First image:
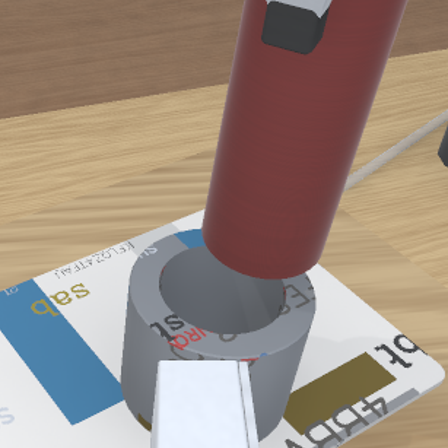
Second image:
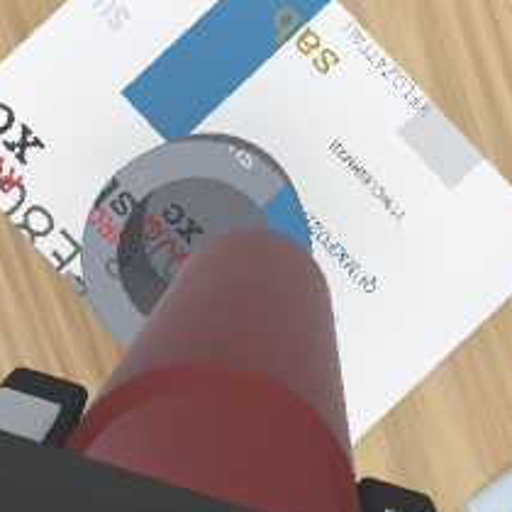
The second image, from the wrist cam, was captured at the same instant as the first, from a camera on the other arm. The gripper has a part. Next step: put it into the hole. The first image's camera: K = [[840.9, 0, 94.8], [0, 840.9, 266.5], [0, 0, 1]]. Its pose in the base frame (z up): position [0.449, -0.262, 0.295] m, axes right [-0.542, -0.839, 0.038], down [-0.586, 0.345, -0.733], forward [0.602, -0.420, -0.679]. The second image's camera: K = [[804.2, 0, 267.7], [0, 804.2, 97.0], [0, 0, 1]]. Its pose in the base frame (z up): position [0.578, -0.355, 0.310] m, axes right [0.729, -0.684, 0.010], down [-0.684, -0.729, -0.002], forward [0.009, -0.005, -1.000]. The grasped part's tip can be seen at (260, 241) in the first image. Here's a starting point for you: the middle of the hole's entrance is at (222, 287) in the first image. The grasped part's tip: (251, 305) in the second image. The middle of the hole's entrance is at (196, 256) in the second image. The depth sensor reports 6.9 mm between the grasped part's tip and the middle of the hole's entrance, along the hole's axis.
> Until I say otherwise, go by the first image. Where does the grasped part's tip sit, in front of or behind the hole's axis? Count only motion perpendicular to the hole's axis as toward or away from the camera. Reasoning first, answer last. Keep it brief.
Tip at (260, 241), hole at (222, 287)
Gap along the axis ≈ 6.9 mm
Pushed straight in, it lands at (255, 262)
Its miss has a component of 30.8 px away from the viewer
Scale that way ≈ 2.8 px/mm
Offset = 30.8 / 2.8 = 11.0 mm
=> behind
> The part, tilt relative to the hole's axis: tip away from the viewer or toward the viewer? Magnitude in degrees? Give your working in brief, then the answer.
If it were straight, the part would be seen about 50° from end-on
It's seen about 48° from end-on
Its rear end leans 50 - 48 = 2° toward the viewer, so its tip points away from the viewer
=> away, 2 degrees
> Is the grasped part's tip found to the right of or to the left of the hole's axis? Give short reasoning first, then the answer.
Tip at (260, 241), hole at (222, 287)
Gap along the axis ≈ 6.9 mm
Pushed straight in, it lands at (255, 262)
Its miss has a component of 27.6 px to the right
Scale that way ≈ 4.25 px/mm
Offset = 27.6 / 4.25 = 6.5 mm
=> right
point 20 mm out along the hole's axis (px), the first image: (235, 221)
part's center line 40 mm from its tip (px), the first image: (297, 100)
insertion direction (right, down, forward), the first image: [-0.04, 0.73, 0.68]
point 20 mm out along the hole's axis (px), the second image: (187, 280)
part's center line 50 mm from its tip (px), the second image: (225, 421)
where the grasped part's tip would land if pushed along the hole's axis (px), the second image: (252, 295)
